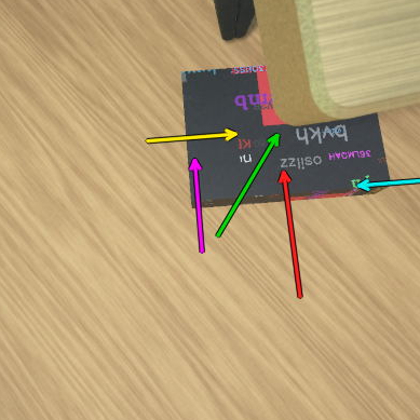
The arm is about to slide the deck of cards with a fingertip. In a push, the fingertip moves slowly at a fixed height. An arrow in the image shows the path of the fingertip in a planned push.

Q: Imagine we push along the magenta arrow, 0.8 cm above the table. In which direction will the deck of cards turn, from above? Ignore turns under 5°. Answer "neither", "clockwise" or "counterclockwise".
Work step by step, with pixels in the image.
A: The push goes from [202, 251] to [194, 160].
In the image, it goes mostly up.
The center of mass is at [278, 133].
The push's line passes left of the center of mass.
Pushing up, left of the center of mass, turns it clockwise.
Answer: clockwise
